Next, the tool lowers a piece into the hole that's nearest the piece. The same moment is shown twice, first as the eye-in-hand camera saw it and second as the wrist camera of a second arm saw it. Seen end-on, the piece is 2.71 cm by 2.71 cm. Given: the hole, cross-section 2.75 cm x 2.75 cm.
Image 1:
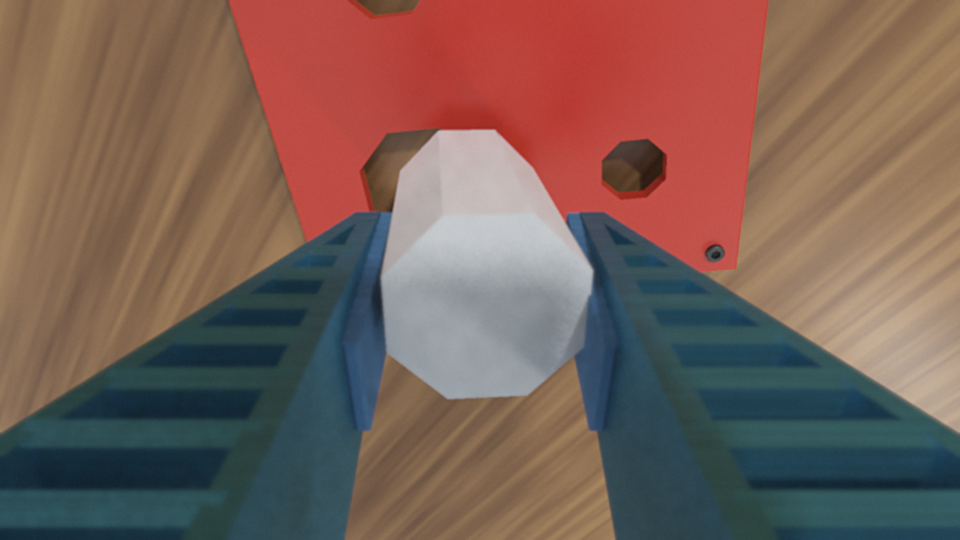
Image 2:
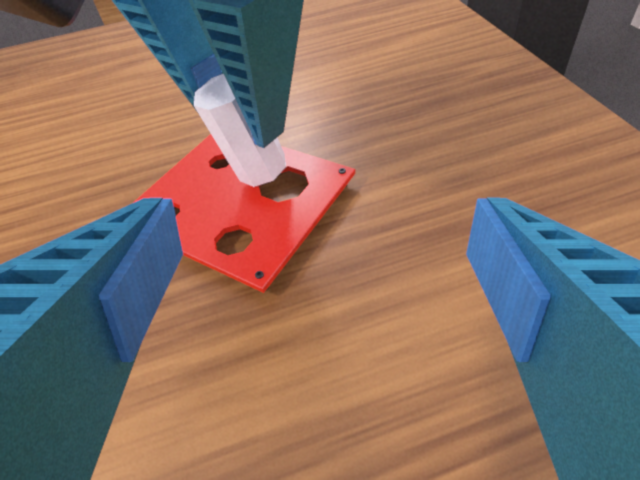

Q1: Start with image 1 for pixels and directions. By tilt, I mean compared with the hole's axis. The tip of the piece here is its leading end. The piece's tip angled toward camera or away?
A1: away
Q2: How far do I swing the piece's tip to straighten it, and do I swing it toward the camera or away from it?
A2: 10.2°, toward the camera
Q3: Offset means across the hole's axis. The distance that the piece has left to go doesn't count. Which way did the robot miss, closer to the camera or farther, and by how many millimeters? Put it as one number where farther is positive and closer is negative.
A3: -5.8 mm
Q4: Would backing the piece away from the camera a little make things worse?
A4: No
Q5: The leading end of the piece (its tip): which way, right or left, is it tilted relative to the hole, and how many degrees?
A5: Left, 5.3°
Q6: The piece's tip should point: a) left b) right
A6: b
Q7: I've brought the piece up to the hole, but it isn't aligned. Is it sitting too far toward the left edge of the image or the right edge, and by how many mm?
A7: The right edge, 9.3 mm
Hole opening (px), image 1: (424, 189)
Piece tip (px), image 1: (467, 195)
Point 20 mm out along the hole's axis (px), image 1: (410, 232)
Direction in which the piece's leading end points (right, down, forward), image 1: [-0.07, -0.41, 0.91]
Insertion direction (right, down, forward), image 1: [0.06, -0.54, 0.84]
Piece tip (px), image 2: (262, 167)
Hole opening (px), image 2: (283, 183)
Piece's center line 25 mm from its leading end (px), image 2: (243, 132)
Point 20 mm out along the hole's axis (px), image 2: (277, 155)
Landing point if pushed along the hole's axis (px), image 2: (265, 180)
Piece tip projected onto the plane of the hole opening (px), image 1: (470, 176)
